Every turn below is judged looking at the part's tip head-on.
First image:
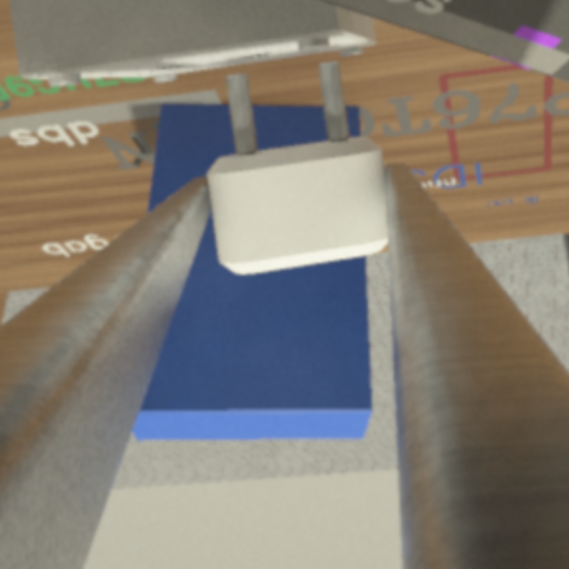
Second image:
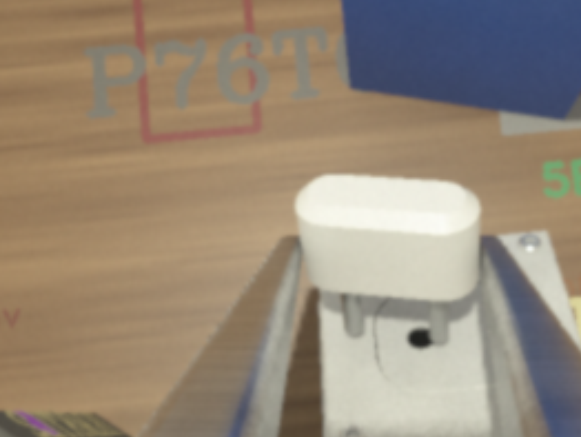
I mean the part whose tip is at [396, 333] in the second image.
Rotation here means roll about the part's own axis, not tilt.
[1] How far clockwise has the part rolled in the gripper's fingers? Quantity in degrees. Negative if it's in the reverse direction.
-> -10
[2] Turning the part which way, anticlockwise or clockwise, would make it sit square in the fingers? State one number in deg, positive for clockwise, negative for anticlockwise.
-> 10
